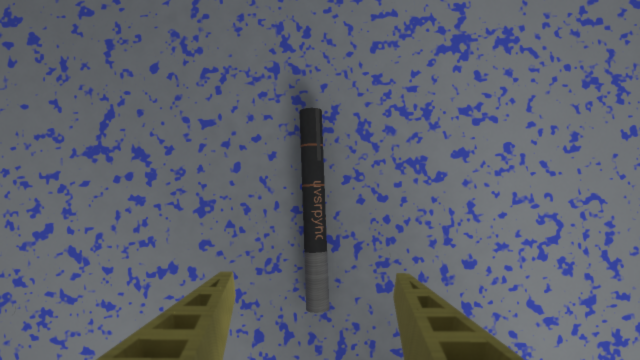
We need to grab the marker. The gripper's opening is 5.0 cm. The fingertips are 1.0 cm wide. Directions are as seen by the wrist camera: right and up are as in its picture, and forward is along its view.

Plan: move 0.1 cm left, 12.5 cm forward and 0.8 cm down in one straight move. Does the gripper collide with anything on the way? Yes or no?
No

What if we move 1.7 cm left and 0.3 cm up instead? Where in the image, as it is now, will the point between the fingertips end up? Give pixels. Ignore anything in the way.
(261, 275)

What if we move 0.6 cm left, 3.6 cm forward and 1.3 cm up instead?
(302, 226)

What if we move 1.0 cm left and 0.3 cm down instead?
(282, 293)

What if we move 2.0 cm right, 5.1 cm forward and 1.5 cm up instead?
(359, 219)
